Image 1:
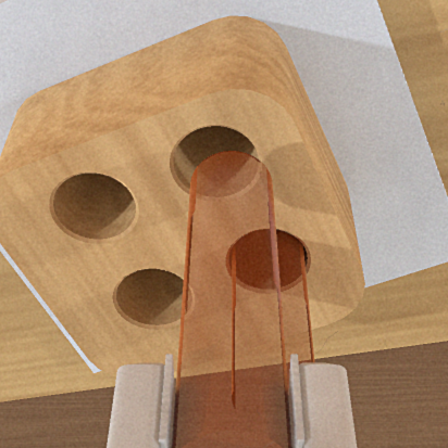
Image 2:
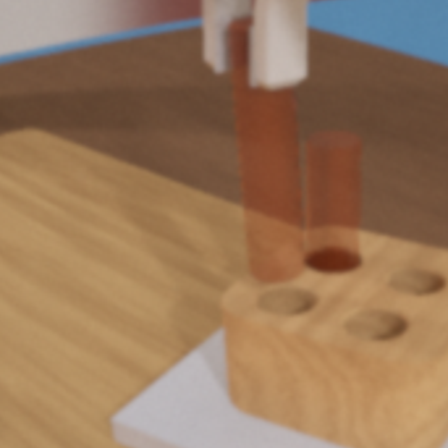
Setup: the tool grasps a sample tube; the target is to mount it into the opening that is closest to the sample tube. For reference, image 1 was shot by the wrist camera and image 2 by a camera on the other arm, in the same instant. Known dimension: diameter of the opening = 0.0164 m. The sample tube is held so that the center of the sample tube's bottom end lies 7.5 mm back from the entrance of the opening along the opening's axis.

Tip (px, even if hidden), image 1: (231, 183)
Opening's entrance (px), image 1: (215, 164)
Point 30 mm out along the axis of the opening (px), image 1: (213, 265)
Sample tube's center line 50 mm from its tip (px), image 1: (231, 373)
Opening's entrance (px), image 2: (286, 298)
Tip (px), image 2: (277, 270)
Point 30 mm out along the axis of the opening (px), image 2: (284, 196)
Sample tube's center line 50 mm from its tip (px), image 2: (264, 92)
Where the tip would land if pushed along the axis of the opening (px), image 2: (278, 295)
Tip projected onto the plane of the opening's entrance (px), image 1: (231, 161)
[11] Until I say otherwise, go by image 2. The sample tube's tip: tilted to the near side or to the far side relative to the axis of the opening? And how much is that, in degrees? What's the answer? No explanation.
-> Far side, 2°
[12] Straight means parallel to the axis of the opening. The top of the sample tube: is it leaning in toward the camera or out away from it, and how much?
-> In toward the camera, 2 degrees
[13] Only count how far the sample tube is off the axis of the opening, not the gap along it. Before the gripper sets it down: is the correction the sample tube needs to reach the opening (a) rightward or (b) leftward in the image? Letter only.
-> a
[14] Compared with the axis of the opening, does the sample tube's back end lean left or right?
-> Left
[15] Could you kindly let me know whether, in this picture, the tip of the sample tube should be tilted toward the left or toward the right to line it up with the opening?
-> The tip should be tilted toward the left.
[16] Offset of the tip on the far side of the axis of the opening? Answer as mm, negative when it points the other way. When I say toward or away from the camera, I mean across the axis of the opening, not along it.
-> 2.1
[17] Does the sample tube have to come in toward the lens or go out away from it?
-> in
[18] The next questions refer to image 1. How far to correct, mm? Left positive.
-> 3.0 mm
